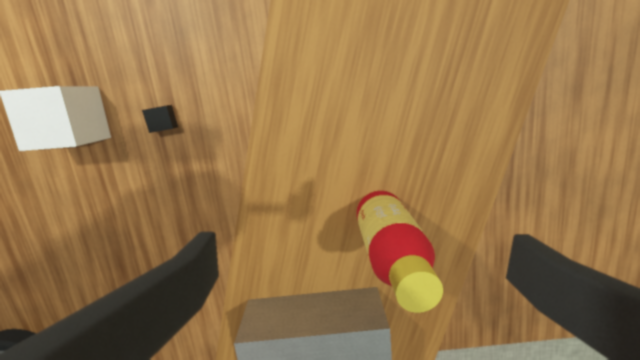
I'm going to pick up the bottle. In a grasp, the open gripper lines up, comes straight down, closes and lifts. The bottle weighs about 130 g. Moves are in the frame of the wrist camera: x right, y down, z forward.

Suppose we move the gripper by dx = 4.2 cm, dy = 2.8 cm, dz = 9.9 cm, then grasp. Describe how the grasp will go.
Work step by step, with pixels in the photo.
Open fingertips: (332, 262) and (485, 263)
Their height above the table: 11.3 cm
Way in: clear.
The fingers overlap it by 1.7 cm from their tips.
Width at the pads: 2.7 cm
Once gripped, the pads press on it about 10° from head-on.
Weight: about 130 g
Center of mass: (392, 238), 0.9 cm horizontally from the middle of where it's gripped
The pads can hold that.
Answer: It's held firmly, and lifts cleanly.

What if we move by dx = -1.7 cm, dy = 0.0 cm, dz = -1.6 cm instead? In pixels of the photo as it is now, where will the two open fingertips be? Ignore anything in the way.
(138, 268) and (482, 270)

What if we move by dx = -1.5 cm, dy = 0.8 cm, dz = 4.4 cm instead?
(214, 250) and (423, 251)
